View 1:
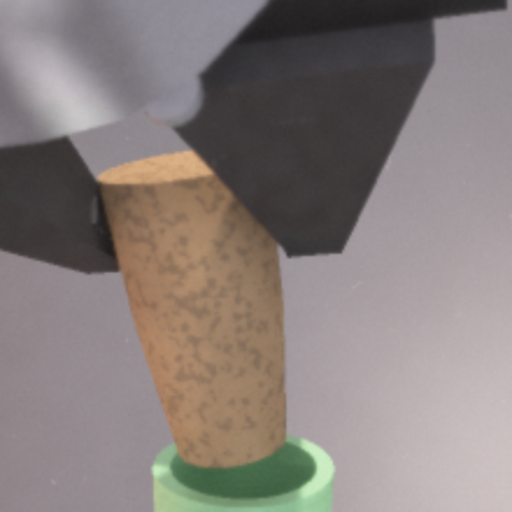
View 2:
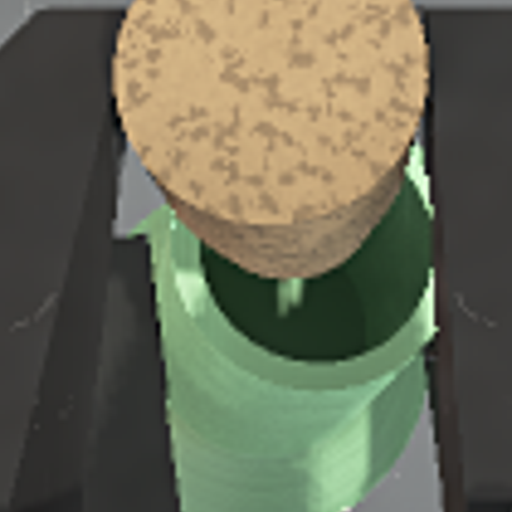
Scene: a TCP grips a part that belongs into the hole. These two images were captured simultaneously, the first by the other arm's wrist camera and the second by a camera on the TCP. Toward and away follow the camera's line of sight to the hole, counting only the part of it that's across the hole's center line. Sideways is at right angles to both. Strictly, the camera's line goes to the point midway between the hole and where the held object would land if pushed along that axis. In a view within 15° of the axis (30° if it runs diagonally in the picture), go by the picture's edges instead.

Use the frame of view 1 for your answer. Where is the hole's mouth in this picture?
(243, 465)
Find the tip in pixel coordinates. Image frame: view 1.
(232, 441)
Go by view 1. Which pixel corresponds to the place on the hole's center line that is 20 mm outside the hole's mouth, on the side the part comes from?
(244, 345)
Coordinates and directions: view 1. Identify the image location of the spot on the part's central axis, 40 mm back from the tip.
(188, 193)
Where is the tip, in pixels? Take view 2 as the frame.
(289, 187)
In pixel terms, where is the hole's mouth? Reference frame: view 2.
(317, 242)
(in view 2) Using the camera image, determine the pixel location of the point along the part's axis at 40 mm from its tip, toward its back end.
(273, 82)
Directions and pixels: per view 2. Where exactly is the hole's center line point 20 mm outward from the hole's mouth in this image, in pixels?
(347, 190)
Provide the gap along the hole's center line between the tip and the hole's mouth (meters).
0.0015 m
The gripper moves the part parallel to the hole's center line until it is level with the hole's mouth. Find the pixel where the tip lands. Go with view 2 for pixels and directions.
(287, 191)
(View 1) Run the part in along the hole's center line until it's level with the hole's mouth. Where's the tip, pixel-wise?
(232, 450)
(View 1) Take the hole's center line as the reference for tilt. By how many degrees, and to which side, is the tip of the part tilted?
9° to the right
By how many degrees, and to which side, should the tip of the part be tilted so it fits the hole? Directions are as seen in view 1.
9° to the left
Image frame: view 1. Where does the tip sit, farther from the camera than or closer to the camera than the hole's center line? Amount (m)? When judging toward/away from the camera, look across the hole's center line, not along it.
Farther, 0.0056 m
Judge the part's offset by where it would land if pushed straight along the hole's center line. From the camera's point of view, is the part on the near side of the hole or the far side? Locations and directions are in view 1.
The far side.
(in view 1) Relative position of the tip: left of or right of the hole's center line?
Left
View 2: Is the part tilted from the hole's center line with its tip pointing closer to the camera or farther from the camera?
Farther
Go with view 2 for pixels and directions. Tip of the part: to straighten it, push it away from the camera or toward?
Toward
